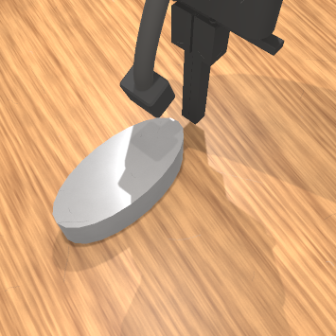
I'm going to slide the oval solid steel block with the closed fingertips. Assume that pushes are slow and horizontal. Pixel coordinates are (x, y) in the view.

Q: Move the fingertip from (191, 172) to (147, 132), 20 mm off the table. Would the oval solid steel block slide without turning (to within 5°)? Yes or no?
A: No
